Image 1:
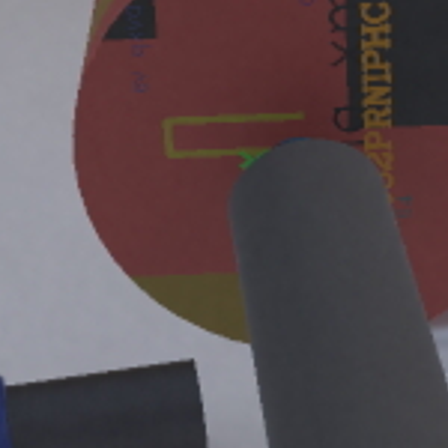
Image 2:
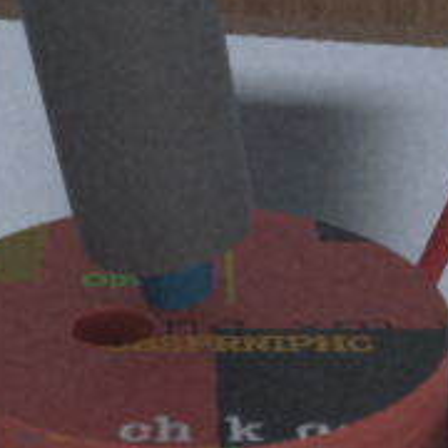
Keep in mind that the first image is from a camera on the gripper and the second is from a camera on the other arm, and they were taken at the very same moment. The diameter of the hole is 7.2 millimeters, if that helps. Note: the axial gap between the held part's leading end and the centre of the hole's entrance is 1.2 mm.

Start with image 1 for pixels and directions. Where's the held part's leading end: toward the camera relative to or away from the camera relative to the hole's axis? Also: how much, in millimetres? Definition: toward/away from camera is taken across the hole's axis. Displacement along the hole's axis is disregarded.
Toward, 5.7 mm

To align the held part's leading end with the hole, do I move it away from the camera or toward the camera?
Away

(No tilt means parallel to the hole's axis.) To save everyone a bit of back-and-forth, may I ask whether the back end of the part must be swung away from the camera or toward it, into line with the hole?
Toward

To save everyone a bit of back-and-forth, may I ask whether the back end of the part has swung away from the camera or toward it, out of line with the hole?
Away

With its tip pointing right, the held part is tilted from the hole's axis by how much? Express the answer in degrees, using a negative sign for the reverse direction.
-6.9

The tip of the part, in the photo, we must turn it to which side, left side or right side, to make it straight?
right
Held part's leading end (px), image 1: (297, 163)
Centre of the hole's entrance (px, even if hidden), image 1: (345, 206)
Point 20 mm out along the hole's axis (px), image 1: (353, 308)
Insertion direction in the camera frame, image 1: [-0.07, -0.53, 0.85]
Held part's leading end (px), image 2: (179, 288)
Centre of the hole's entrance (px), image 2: (113, 325)
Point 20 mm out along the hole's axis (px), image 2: (109, 106)
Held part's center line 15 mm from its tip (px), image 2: (148, 141)
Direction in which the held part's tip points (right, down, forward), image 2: [0.17, 0.87, 0.47]
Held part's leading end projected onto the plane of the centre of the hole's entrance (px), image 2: (179, 301)
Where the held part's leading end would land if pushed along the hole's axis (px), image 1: (297, 158)

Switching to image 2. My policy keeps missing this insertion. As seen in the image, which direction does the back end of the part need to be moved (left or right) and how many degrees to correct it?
Right, 10.1 degrees

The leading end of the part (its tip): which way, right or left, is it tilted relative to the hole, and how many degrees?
Right, 10.1°
